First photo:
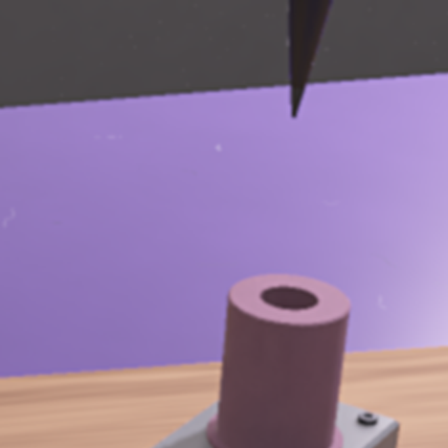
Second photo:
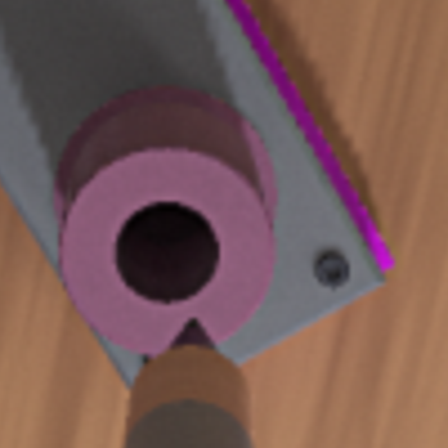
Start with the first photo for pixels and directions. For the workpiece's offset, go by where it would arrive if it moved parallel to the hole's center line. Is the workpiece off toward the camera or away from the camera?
away from the camera

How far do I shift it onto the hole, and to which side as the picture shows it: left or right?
2.9 mm to the right

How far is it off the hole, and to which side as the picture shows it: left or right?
2.9 mm to the left
